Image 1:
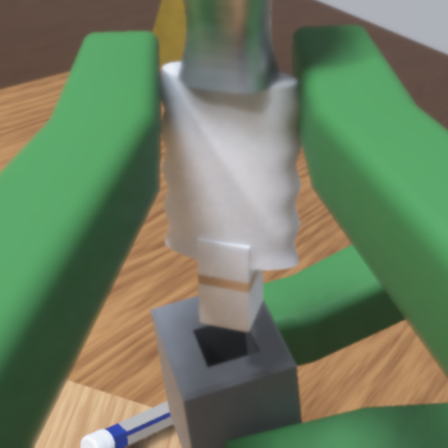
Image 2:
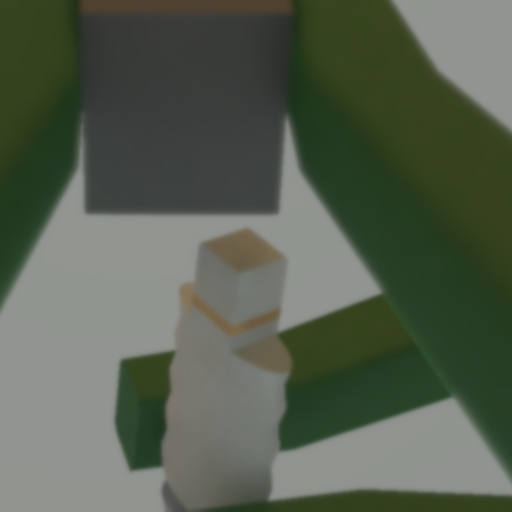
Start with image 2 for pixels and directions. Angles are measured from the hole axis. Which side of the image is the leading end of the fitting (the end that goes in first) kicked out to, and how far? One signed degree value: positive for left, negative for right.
-3.8°
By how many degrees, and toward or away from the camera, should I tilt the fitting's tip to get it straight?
6.9 degrees, toward the camera.
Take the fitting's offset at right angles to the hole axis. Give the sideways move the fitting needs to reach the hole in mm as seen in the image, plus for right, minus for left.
-4.8 mm
